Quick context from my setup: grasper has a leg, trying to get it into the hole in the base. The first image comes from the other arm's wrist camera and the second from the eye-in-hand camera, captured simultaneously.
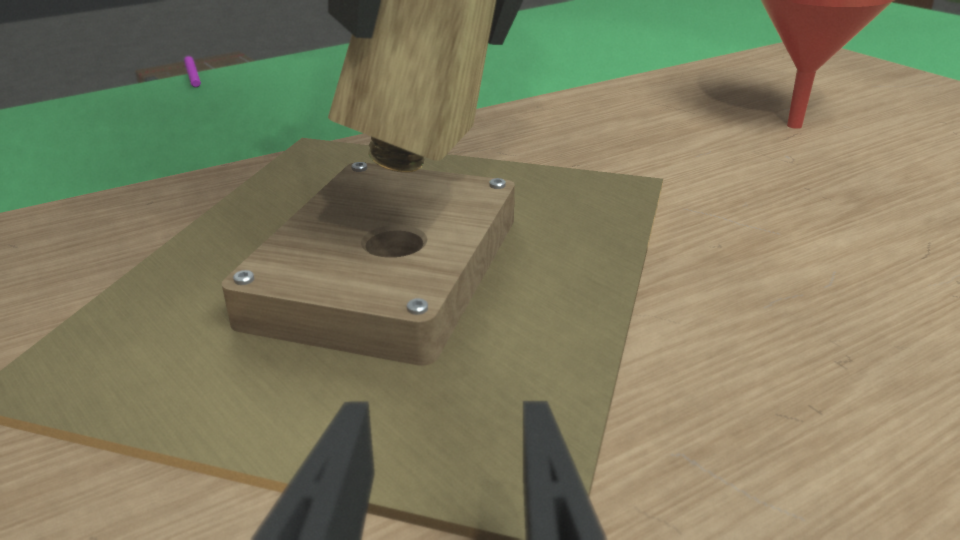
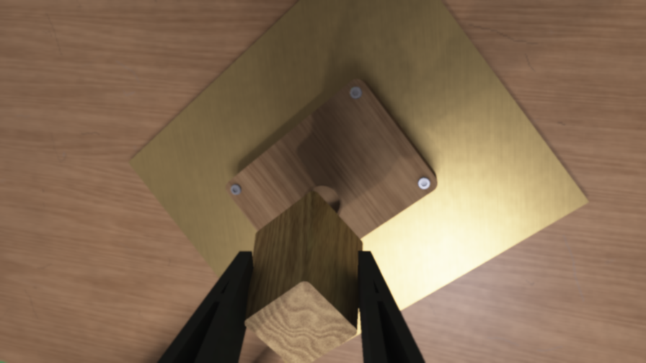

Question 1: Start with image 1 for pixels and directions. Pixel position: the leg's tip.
(395, 159)
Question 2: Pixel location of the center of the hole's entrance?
(394, 240)
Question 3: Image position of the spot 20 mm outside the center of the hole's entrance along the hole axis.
(389, 179)
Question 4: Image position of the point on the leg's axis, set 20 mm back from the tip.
(410, 92)
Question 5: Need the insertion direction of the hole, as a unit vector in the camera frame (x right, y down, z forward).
[0.01, 0.85, 0.52]
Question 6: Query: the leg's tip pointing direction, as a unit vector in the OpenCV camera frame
[-0.26, 0.81, 0.53]
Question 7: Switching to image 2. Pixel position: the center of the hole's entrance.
(322, 203)
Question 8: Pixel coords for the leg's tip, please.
(310, 225)
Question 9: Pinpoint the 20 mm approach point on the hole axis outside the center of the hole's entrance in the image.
(311, 215)
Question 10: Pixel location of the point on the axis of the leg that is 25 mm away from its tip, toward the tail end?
(307, 258)
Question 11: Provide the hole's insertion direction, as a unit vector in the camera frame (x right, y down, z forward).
[0.23, -0.22, 0.95]
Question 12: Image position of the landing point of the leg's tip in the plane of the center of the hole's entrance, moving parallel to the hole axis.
(324, 208)
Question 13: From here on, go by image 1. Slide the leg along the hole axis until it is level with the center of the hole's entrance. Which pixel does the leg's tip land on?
(401, 242)
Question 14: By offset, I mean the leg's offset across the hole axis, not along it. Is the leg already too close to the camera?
Yes
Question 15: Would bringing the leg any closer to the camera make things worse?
Yes
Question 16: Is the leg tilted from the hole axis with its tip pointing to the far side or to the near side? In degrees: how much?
3.9° to the far side
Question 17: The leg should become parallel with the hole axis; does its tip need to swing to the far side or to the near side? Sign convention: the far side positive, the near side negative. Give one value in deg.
-3.9
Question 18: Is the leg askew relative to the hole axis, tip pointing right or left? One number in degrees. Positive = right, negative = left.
-15.2
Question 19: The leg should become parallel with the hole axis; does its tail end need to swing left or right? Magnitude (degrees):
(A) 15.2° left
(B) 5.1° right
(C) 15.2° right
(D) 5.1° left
A
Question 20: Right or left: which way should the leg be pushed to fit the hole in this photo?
It should be pushed to the left.
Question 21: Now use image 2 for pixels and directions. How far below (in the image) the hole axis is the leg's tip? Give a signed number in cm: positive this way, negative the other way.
+0.2
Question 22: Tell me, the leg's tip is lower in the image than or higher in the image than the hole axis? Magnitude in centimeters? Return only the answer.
0.2 cm lower
